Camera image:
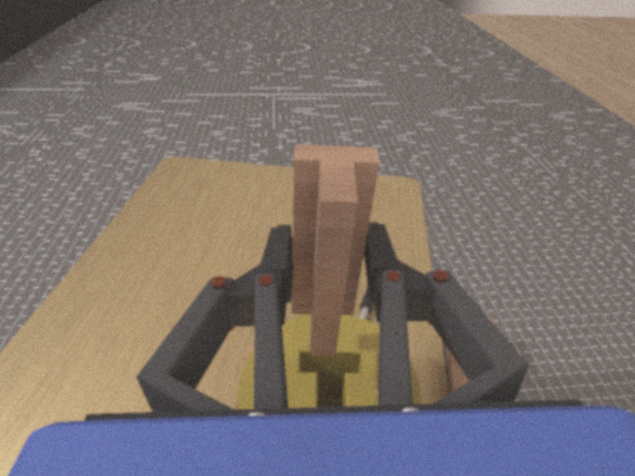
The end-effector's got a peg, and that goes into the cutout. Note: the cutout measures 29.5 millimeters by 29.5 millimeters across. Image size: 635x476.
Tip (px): [322, 325]
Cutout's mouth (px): [331, 379]
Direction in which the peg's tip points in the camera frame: [-0.06, 0.78, 0.63]
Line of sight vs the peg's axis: 32.0 deg
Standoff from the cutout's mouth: 30.4 mm
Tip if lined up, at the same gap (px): [334, 337]
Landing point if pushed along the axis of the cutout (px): [320, 368]

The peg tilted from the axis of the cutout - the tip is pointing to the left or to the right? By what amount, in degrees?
Left, 1.5 deg

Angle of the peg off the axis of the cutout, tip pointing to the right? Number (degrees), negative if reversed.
-1.5

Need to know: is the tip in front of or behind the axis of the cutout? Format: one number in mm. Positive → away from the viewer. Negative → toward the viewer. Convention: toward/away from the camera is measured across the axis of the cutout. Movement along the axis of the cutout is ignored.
+5.5

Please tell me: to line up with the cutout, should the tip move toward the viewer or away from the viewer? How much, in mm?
Toward, 5.5 mm

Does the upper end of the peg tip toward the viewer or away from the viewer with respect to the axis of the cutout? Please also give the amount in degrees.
Toward, 6.1 deg

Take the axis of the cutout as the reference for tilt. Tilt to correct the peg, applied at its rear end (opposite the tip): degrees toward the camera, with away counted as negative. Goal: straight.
-6.1°

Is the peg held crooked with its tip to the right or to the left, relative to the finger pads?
Left
